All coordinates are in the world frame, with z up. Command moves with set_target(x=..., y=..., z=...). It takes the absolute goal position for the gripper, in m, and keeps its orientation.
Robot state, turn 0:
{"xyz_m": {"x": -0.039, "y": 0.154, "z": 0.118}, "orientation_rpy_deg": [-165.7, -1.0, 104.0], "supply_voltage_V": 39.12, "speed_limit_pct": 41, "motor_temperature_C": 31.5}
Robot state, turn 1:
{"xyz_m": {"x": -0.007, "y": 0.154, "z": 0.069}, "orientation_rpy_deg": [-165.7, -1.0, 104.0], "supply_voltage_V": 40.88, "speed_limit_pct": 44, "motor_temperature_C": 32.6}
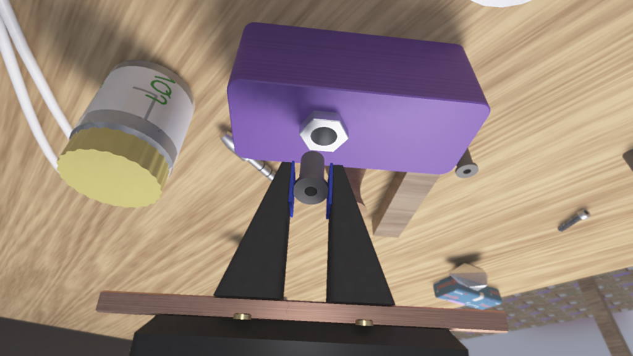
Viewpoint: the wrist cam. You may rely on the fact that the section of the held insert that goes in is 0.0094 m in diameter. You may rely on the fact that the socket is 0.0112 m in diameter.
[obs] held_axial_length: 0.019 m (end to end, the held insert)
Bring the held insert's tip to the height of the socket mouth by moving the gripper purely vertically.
set_target(x=-0.007, y=0.154, z=0.058)
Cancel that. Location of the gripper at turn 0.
{"x": -0.039, "y": 0.154, "z": 0.118}
